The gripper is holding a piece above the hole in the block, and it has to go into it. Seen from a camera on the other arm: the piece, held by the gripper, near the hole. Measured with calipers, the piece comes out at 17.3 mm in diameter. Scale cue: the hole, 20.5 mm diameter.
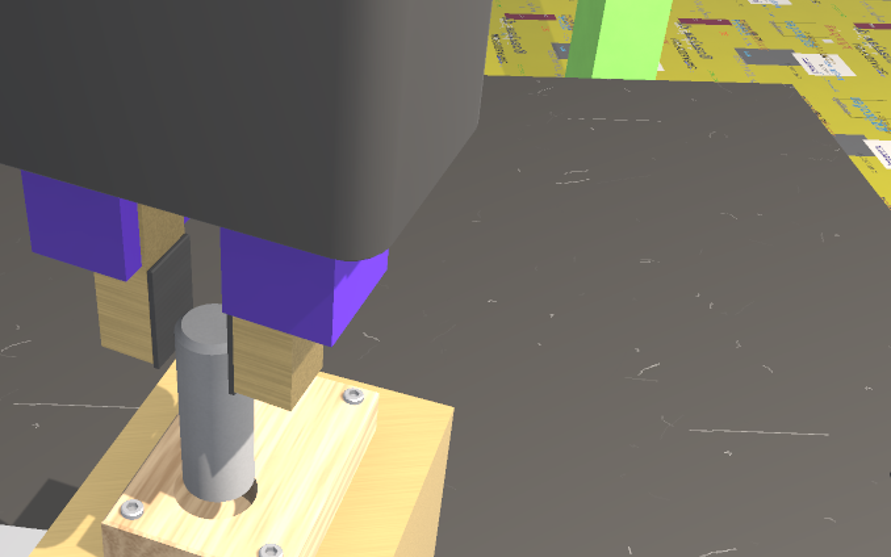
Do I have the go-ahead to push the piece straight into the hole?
Yes. It's lined up and straight, so push it straight in.
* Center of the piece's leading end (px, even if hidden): (218, 479)
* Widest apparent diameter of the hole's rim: 85 px
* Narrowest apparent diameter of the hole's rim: 61 px
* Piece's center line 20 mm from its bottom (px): (216, 418)
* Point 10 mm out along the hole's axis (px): (215, 457)
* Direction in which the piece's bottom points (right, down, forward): [0.01, 0.82, 0.57]
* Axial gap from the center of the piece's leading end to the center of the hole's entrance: 2.7 mm
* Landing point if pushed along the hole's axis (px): (218, 488)
